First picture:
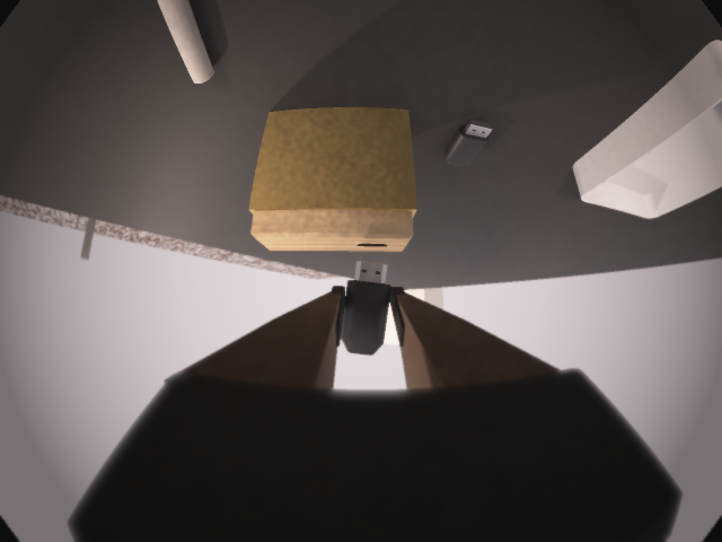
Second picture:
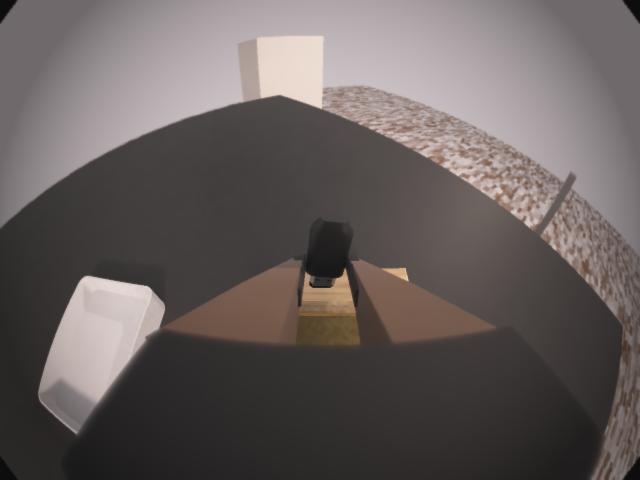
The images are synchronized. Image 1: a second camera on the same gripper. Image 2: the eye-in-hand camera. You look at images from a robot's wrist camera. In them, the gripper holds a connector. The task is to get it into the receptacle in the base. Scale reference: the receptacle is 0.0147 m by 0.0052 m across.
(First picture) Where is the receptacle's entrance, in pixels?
[372, 245]
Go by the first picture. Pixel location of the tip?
[372, 262]
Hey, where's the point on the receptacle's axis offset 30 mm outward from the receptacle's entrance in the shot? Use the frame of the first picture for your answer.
[371, 308]
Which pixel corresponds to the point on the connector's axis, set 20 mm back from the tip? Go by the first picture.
[366, 306]
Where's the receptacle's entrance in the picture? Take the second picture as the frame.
[321, 284]
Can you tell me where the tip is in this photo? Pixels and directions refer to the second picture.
[322, 282]
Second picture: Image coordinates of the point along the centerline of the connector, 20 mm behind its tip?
[327, 255]
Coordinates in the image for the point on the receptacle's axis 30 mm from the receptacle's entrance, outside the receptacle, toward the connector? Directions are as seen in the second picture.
[322, 251]
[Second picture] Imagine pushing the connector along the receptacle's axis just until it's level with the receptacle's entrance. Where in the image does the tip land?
[321, 291]
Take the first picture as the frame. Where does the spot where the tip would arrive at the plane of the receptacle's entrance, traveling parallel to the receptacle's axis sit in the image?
[372, 242]
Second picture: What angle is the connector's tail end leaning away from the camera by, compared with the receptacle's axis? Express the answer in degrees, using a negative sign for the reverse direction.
9.7
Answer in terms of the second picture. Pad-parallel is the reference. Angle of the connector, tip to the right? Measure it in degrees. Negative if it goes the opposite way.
-6.3
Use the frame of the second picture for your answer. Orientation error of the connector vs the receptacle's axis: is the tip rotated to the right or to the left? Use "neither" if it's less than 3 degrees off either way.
left
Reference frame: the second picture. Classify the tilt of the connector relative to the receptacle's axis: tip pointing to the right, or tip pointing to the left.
left
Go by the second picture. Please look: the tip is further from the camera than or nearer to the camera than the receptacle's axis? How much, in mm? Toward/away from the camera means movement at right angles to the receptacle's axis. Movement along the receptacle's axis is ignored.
4.8 mm nearer
